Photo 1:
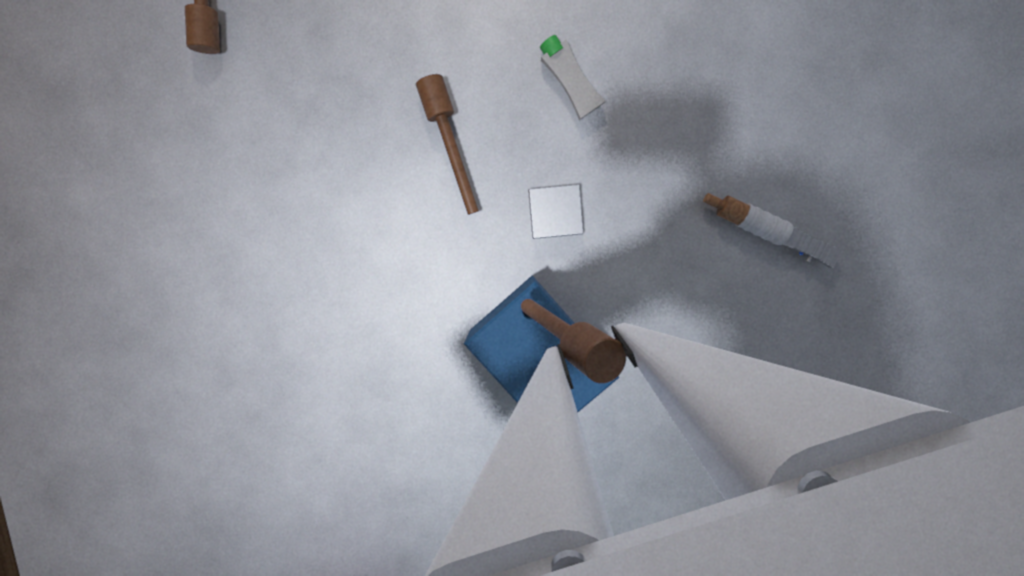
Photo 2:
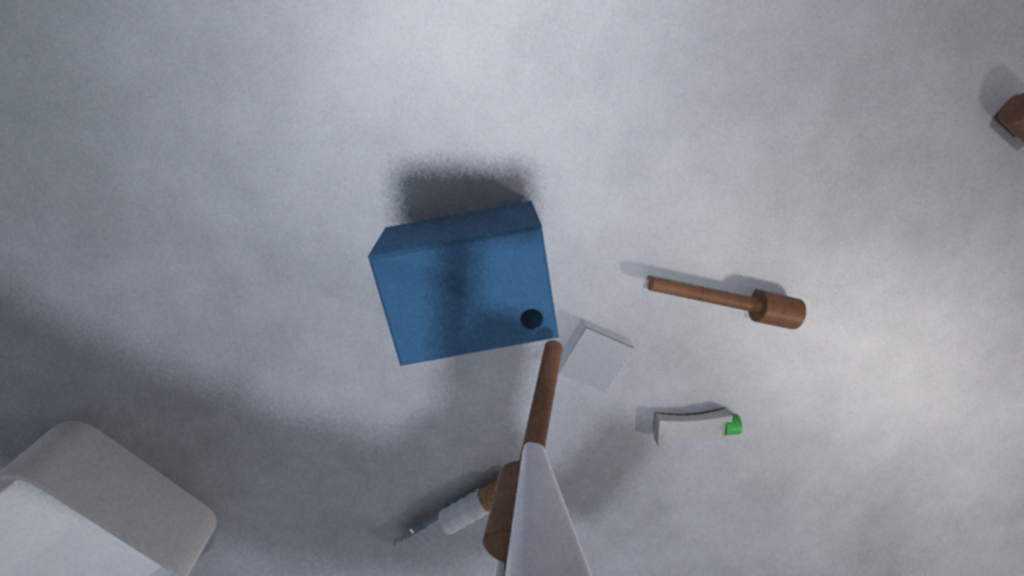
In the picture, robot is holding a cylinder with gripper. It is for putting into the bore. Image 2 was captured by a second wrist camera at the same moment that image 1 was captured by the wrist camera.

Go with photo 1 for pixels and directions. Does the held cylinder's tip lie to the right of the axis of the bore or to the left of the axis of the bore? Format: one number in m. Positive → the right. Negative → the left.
-0.002
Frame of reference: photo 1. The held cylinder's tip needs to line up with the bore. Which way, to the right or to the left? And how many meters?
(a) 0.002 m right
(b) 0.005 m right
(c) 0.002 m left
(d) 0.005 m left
a
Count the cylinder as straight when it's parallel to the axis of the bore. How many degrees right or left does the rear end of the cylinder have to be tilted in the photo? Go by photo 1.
18.3° left.
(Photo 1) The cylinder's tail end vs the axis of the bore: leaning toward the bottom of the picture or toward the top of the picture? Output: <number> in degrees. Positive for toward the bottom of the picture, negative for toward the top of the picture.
5.9
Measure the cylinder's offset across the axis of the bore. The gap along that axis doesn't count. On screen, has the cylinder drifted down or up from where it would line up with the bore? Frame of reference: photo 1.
Up
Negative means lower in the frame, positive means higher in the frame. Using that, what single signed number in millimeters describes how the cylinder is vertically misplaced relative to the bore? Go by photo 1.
+6 mm
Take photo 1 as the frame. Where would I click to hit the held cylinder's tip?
(527, 305)
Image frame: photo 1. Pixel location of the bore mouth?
(531, 310)
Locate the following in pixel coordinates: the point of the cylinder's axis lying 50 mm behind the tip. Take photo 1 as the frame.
(571, 337)
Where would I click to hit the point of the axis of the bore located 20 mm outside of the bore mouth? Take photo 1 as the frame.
(532, 317)
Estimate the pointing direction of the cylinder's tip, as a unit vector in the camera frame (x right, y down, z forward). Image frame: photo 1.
[-0.31, -0.21, 0.93]
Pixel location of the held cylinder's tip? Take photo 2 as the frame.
(553, 347)
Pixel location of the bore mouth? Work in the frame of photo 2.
(531, 319)
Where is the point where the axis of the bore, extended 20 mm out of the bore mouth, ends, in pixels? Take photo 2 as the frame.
(536, 342)
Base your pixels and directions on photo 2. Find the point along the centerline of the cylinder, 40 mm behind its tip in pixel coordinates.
(536, 431)
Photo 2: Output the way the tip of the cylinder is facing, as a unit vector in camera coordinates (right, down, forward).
[0.20, -0.56, 0.80]
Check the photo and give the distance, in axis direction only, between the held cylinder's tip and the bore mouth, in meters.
0.022 m
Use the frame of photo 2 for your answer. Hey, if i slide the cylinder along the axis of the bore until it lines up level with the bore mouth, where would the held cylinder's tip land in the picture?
(546, 321)
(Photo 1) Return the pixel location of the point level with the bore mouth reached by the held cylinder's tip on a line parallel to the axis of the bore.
(526, 299)
